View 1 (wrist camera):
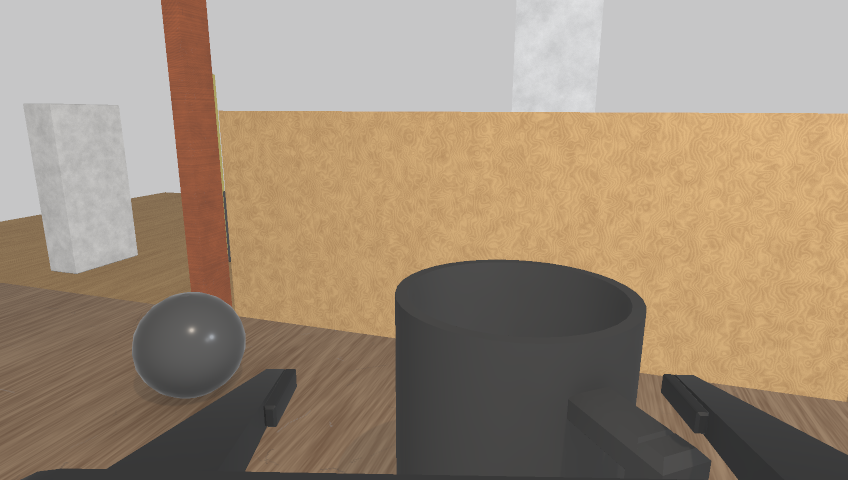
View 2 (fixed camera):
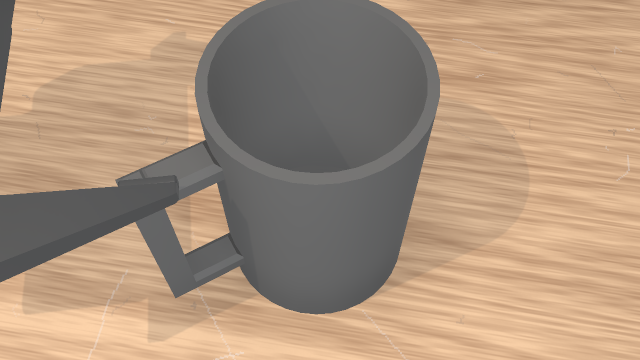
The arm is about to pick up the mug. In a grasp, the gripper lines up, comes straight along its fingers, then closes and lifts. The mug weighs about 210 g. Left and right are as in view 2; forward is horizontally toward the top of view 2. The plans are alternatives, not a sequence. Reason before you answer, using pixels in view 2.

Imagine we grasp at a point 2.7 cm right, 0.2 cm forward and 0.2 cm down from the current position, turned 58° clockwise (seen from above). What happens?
Open fingertips: [155, 132] and [362, 7]
Their height above the table: 9.3 cm
Way in: clear.
The fingers overlap it by 1.6 cm from their tips.
They meet a corner or a slope.
That's too steep for friction to hold.
Answer: It slips out as the fingers close.

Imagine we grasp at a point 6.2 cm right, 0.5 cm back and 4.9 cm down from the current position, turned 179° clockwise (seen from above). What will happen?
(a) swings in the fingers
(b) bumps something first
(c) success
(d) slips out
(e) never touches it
Open fingertips: [352, 83] and [392, 267]
Their height above the table: 4.6 cm
Way in: clear.
The fingers overlap it by 1.5 cm from their tips.
They meet a corner or a slope.
That's too steep for friction to hold.
Answer: d
